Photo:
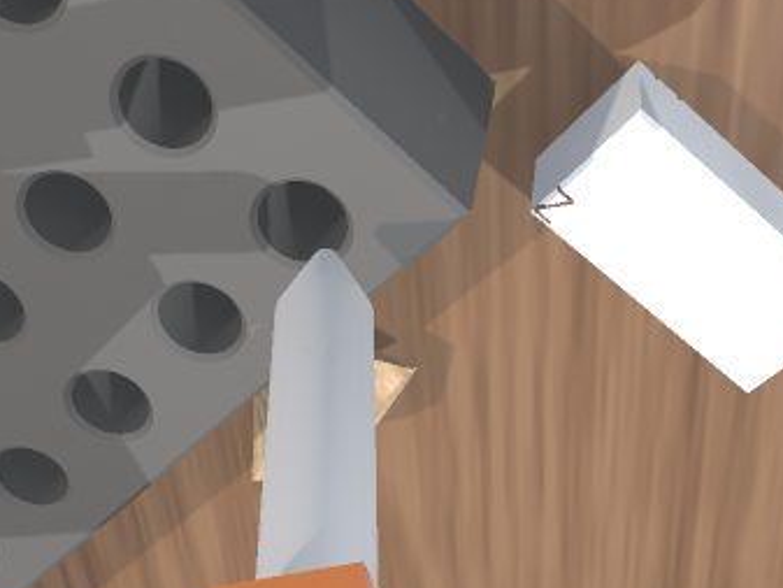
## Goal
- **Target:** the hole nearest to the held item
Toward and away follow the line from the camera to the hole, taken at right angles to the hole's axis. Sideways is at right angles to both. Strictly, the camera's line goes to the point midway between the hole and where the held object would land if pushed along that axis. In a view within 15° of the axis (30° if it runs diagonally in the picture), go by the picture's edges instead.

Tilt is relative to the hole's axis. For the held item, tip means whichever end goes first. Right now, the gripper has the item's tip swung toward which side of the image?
Left
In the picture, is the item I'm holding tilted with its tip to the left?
Yes
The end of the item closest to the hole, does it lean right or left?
It leans left.
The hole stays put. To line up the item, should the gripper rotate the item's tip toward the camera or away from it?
Rotate the tip 5° away from the camera.
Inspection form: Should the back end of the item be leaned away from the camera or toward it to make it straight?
The back end should be leaned 5° toward the camera.
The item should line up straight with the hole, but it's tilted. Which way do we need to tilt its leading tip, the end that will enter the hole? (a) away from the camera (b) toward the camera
a
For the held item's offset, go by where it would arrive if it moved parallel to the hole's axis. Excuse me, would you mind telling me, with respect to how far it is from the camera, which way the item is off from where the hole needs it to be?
Too near the camera
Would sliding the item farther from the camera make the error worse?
No
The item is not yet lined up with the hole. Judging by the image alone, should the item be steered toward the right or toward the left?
Toward the left
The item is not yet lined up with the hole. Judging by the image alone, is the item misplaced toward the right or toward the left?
Toward the right
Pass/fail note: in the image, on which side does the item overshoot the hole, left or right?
Right
